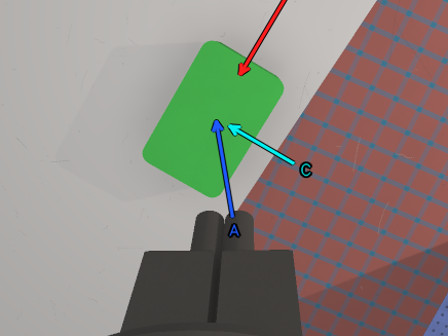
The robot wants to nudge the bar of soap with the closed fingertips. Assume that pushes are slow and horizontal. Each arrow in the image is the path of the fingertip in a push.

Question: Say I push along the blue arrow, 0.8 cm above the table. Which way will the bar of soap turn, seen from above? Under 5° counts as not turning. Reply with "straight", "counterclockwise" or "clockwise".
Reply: clockwise
